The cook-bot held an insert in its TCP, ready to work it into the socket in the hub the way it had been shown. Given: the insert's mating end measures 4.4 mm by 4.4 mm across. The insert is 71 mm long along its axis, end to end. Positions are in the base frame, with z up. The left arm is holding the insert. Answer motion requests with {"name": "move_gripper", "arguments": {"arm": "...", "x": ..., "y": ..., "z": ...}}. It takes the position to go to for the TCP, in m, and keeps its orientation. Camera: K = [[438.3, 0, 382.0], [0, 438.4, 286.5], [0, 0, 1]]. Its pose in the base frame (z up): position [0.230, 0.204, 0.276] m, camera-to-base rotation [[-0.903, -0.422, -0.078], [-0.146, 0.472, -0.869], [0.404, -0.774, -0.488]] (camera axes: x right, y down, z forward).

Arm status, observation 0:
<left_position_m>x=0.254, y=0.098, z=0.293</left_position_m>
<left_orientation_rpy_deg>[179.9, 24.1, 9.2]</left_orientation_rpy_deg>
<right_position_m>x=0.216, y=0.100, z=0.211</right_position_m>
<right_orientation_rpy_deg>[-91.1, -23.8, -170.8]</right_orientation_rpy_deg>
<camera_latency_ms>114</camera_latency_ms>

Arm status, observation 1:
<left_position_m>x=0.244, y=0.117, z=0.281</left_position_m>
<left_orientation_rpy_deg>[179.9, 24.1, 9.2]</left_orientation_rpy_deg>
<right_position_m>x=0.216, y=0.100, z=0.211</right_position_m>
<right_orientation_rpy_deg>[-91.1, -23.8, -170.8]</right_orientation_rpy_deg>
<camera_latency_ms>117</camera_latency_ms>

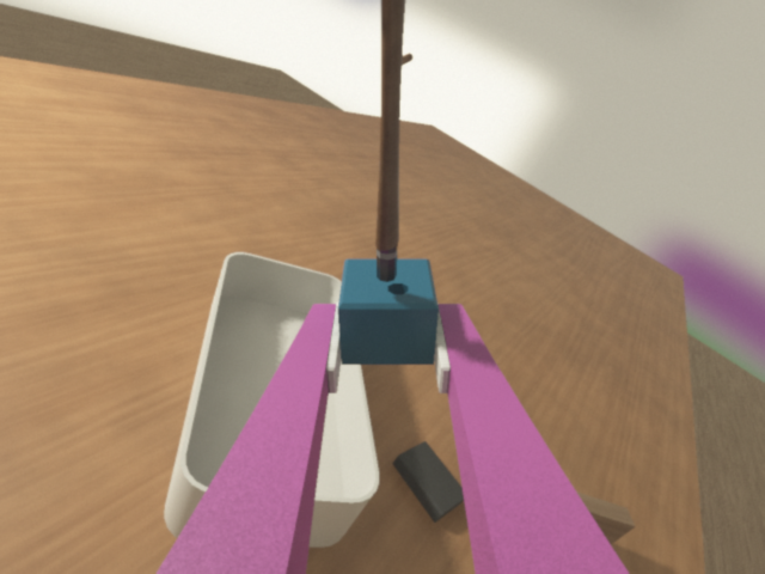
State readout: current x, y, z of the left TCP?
x=0.244, y=0.117, z=0.281
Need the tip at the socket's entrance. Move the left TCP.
{"name": "move_gripper", "arguments": {"arm": "left", "x": 0.240, "y": 0.114, "z": 0.278}}
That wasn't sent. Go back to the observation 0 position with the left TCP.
{"name": "move_gripper", "arguments": {"arm": "left", "x": 0.254, "y": 0.098, "z": 0.293}}
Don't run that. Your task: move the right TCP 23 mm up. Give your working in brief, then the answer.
Now at x=0.216, y=0.100, z=0.211
Move by x=0.000, y=0.000, z=0.023
x: 0.216 + 0.000 = 0.216
y: 0.100 + 0.000 = 0.100
z: 0.211 + 0.023 = 0.234
Answer: {"name": "move_gripper", "arguments": {"arm": "right", "x": 0.216, "y": 0.100, "z": 0.234}}
